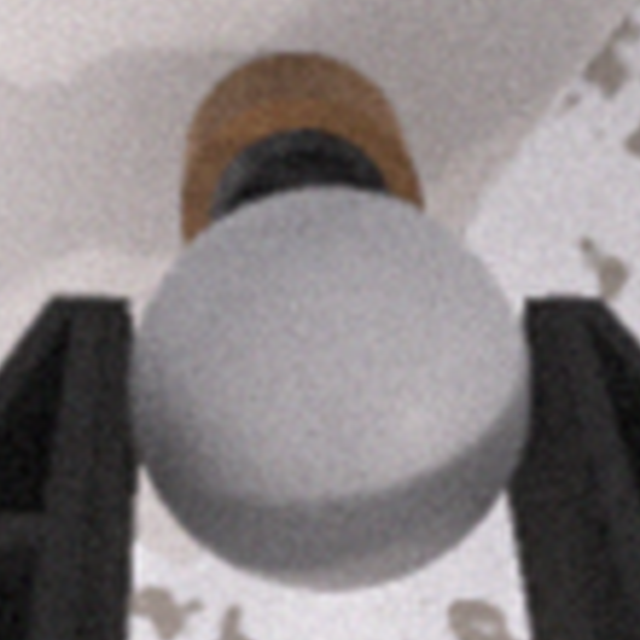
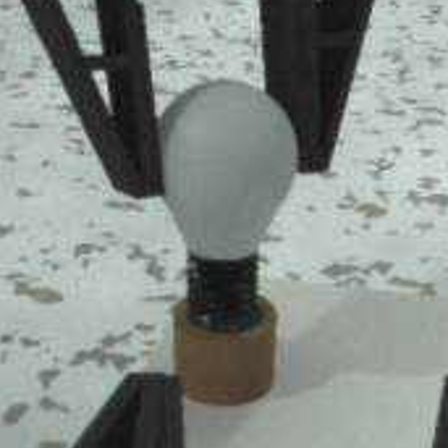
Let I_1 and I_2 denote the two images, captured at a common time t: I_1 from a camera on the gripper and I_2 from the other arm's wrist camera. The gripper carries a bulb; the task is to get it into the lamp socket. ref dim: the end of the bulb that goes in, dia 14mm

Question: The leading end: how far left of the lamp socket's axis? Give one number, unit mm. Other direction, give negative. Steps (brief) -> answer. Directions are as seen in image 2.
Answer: Leading end at (222, 308), lamp socket at (224, 313)
Gap along the axis ≈ 1.2 mm
Pushed straight in, it lands at (222, 313)
Its miss has a component of 2.7 px left
Scale that way ≈ 5.12 px/mm
Offset = 2.7 / 5.12 = 0.5 mm
=> 0.5
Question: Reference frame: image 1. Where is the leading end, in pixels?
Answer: (307, 223)
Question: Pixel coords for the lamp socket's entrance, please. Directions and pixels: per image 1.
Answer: (302, 214)
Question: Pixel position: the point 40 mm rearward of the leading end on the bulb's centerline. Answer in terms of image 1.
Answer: (338, 469)
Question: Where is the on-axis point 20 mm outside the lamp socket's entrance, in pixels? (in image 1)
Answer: (313, 314)
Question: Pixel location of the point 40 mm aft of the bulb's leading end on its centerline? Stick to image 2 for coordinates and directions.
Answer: (223, 101)
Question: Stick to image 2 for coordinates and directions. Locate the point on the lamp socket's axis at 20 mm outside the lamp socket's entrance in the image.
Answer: (225, 218)
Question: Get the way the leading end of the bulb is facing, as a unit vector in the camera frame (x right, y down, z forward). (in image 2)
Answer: [-0.02, 0.79, 0.62]
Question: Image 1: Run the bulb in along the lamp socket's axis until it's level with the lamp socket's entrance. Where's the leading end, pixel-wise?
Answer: (307, 218)
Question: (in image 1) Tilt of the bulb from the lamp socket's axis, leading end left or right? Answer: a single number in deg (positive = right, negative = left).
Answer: 0
